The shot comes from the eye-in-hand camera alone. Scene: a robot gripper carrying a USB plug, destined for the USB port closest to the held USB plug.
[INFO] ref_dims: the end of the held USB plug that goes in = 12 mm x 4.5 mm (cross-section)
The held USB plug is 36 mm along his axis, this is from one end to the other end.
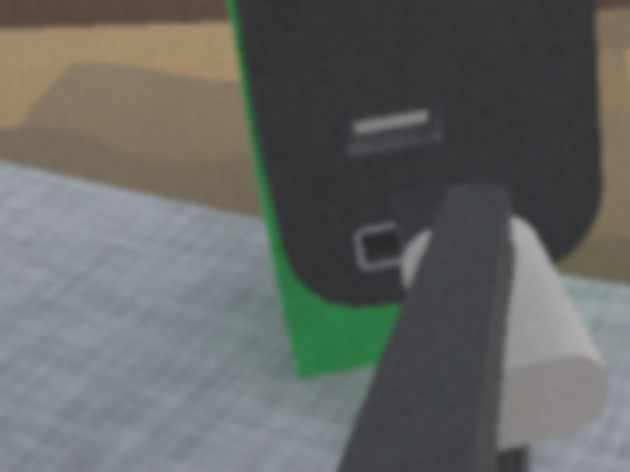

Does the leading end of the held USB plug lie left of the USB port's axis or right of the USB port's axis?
Right
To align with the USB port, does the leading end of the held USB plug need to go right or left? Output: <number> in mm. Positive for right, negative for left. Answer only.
-2
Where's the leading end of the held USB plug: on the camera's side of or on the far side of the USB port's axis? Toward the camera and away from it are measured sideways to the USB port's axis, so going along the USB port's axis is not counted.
Camera's side
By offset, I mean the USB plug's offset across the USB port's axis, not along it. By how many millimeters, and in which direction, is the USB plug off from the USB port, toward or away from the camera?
4 mm toward the camera
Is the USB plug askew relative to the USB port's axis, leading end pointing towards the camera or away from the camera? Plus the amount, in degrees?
1° towards
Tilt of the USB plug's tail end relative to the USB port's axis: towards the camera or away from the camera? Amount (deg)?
1° away
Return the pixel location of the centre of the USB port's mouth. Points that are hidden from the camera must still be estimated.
(393, 130)
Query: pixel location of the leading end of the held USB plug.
(444, 201)
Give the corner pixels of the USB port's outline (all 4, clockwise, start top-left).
(345, 122), (436, 106), (440, 138), (349, 155)
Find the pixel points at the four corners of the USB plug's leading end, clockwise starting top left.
(388, 193), (495, 174), (497, 208), (393, 228)
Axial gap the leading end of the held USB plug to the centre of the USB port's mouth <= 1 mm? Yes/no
No
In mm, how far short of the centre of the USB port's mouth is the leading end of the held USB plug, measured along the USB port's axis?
27 mm
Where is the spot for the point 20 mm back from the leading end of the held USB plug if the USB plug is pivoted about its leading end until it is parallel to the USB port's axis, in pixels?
(492, 296)
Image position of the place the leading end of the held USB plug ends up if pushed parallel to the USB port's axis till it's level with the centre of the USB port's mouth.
(395, 102)
